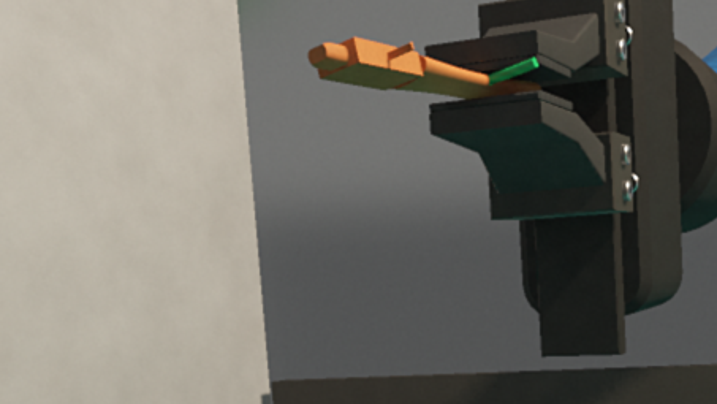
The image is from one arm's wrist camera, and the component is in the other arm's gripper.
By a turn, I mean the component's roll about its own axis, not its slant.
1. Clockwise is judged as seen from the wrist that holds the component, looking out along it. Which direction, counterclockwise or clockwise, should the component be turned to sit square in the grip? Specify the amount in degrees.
Counterclockwise, 11 degrees

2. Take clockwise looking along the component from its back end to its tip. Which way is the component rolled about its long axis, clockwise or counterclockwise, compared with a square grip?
Clockwise

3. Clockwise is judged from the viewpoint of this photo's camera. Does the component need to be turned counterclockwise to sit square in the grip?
No

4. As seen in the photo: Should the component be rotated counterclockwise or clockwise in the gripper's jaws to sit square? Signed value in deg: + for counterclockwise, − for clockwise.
-11
